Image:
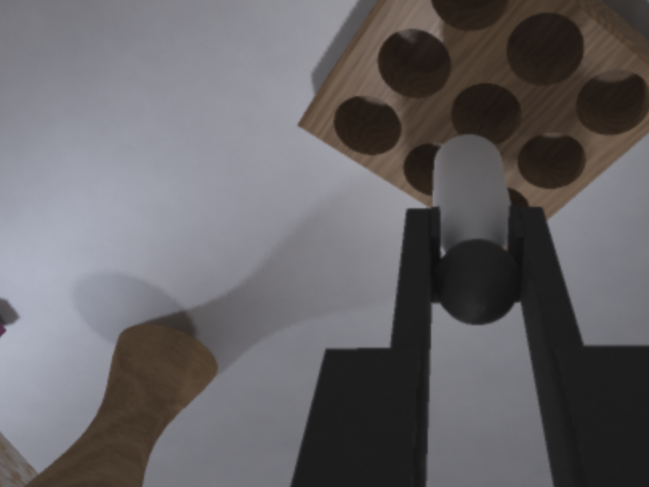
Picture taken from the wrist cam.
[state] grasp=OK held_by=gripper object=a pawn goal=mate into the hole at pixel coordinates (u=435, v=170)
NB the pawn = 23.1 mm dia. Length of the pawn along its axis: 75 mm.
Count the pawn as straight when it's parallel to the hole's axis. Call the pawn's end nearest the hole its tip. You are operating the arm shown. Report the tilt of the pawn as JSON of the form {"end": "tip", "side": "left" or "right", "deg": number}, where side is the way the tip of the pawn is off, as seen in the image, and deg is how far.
{"end": "tip", "side": "left", "deg": 4}
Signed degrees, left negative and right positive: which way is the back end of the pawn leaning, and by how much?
+4°
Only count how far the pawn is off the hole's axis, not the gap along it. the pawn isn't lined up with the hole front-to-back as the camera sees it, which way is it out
forward, toward the camera
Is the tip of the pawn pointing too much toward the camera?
No
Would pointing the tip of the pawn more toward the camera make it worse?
No
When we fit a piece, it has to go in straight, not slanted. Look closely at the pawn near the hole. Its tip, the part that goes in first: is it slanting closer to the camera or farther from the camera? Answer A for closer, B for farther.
B
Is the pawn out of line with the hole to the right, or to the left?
right
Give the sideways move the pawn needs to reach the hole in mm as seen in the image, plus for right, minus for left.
-11.0 mm
